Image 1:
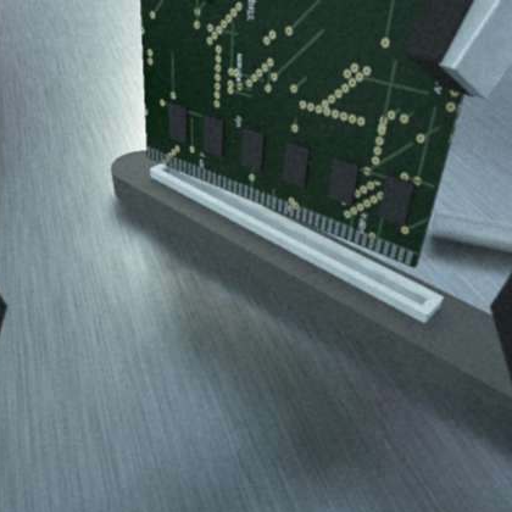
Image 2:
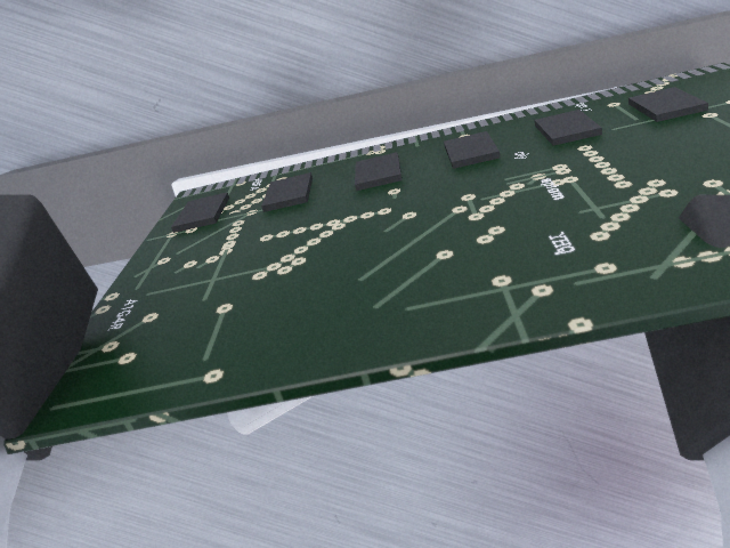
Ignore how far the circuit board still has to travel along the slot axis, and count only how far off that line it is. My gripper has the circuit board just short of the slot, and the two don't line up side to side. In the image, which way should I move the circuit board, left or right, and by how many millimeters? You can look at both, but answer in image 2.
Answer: Left, 1.6 mm
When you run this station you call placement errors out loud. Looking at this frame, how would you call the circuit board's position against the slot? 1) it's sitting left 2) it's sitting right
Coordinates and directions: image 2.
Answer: 2
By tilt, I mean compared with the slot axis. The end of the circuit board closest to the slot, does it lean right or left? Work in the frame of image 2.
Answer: It leans left.
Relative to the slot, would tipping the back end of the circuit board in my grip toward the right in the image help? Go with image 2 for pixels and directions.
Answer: No
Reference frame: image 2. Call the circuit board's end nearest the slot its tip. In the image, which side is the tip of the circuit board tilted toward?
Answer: Left
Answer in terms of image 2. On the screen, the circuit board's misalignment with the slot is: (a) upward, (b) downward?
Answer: (a) upward
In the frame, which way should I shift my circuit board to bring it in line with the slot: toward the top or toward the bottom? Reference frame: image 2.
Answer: bottom
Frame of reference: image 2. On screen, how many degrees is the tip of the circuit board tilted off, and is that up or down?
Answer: 6°, up
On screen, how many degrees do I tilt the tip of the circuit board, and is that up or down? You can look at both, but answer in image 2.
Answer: 6°, down
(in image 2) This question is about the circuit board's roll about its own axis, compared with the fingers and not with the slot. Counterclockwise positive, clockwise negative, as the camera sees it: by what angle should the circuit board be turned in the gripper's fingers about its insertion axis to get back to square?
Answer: -14°
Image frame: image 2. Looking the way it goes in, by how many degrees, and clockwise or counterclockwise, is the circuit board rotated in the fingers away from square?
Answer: It's rotated 14° counterclockwise away from square.
